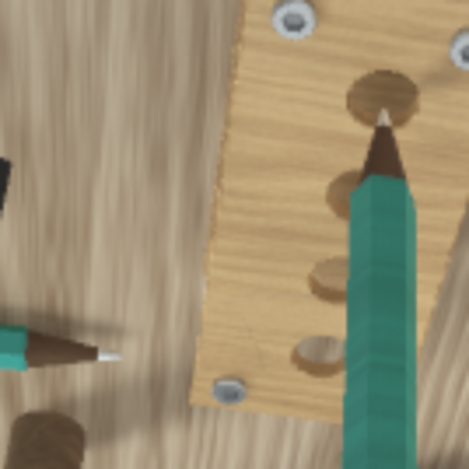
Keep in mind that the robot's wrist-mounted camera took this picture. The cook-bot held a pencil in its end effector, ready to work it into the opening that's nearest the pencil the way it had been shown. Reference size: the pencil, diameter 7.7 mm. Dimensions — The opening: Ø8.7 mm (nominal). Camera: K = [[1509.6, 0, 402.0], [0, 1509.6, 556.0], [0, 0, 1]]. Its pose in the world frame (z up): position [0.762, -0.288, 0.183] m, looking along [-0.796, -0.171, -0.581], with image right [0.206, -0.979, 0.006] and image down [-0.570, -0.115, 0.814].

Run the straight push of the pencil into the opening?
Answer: Yes. It's lined up and straight, so slide it straight in.
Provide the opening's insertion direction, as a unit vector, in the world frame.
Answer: [0.00, 0.00, -1.00]
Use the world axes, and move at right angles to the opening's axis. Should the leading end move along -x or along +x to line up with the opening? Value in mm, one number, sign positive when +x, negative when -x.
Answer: 0.3
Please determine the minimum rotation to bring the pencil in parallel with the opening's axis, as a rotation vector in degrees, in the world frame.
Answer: [0, 0, 0]
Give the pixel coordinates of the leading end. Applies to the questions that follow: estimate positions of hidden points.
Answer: (383, 111)
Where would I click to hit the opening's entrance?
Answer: (384, 101)
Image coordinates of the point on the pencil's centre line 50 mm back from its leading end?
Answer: (380, 426)
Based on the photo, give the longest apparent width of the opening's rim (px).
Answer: 71 px
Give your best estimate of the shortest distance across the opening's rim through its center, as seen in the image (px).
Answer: 59 px
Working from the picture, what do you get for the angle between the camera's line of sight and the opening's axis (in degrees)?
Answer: 37.7 degrees
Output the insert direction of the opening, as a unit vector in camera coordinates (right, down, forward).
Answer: [-0.01, -0.81, 0.58]
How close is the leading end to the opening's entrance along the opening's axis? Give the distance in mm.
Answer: 1.6 mm
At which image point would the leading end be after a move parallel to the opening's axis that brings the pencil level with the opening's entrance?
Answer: (383, 103)
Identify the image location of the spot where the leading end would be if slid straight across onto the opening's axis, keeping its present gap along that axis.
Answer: (384, 109)
